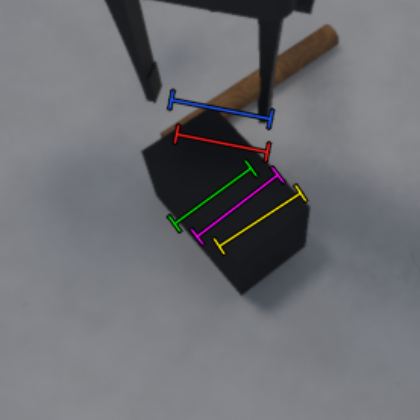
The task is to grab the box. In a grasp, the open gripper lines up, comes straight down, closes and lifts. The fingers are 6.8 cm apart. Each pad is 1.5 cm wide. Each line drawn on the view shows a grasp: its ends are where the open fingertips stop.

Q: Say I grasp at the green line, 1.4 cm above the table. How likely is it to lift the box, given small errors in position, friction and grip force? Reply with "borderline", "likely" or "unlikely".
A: likely
